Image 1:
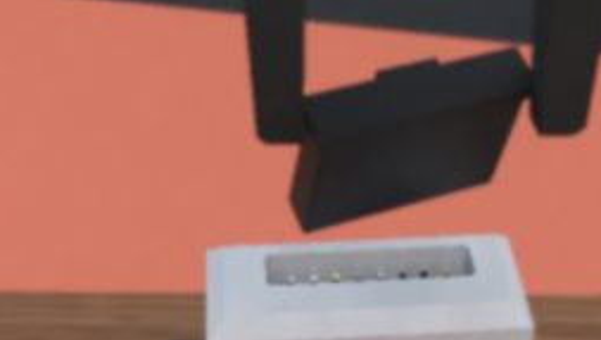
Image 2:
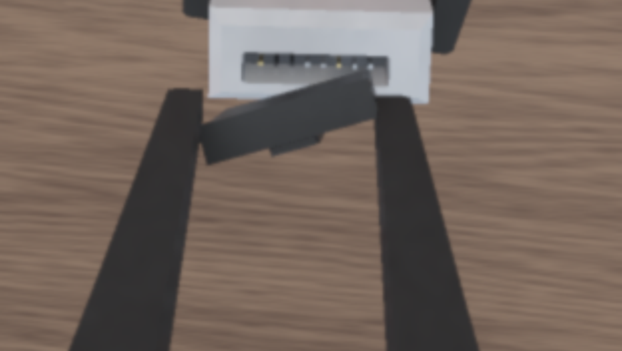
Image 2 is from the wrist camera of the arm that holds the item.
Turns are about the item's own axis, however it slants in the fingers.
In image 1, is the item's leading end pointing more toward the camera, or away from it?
away

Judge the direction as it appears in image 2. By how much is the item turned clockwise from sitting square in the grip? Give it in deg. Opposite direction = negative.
-18

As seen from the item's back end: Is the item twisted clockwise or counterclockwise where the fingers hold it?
counterclockwise

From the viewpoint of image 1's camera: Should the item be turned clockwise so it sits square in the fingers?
yes
